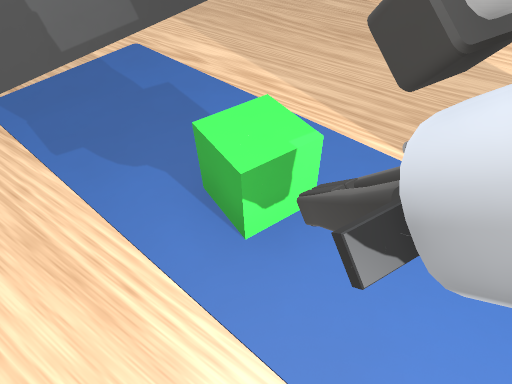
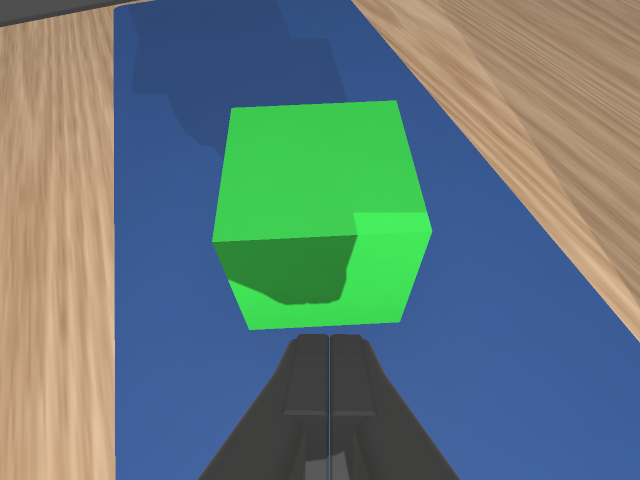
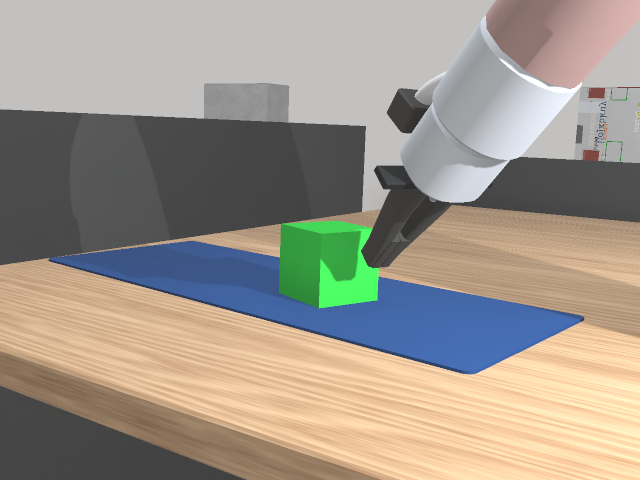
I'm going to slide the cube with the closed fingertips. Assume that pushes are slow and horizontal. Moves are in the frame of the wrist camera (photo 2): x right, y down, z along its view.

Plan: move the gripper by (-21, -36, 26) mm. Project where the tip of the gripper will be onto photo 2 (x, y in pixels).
(267, 239)

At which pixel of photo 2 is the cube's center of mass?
(319, 220)

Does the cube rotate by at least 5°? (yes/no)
yes

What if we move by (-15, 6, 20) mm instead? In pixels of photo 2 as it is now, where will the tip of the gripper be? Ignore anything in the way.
(283, 365)

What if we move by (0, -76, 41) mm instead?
(326, 135)

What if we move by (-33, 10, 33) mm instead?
(235, 365)

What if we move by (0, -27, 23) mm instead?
(327, 266)

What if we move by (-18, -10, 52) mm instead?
(282, 302)
